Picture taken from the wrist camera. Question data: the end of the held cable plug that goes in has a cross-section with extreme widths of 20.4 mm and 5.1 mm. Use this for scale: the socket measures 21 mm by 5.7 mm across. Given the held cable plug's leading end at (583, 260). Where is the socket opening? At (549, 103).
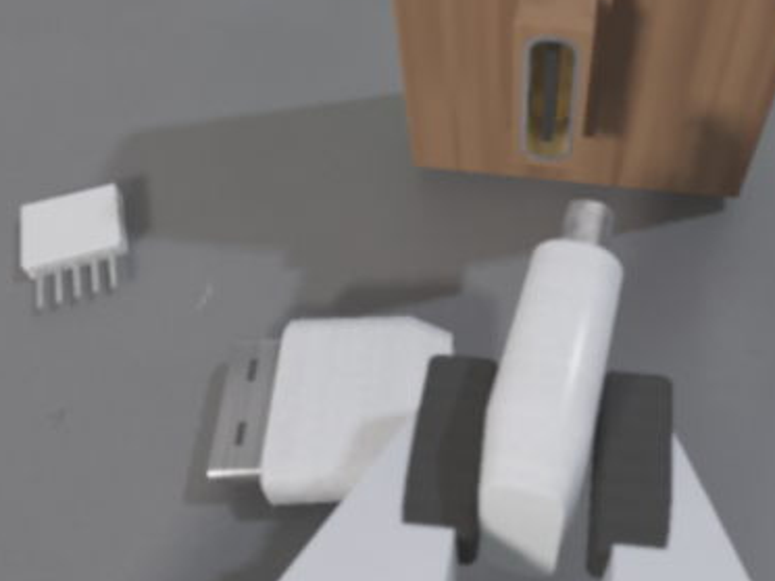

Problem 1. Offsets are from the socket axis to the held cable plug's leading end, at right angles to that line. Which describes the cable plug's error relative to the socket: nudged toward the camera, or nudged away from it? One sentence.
It's nudged away from the camera.
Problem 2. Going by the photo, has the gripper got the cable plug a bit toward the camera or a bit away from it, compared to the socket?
A bit away from the camera, 0.8 mm.
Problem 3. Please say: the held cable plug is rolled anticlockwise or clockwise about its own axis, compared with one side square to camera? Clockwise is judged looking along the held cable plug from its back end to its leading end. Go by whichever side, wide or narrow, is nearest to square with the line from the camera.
Anticlockwise
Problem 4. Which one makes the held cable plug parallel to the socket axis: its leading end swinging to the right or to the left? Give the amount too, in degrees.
7 deg left
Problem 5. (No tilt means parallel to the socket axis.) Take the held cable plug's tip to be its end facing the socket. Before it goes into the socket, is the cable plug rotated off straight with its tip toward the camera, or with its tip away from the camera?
It's rotated with its tip away from the camera.
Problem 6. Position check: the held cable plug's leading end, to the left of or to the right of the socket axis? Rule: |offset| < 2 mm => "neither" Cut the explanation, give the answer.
Right
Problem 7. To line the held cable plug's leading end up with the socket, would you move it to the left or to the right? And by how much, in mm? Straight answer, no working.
6.1 mm left
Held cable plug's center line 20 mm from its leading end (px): (545, 424)
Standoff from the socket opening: 23.3 mm
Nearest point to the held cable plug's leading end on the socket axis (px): (529, 251)
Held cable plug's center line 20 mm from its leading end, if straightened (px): (570, 434)
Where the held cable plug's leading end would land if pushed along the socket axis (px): (595, 112)
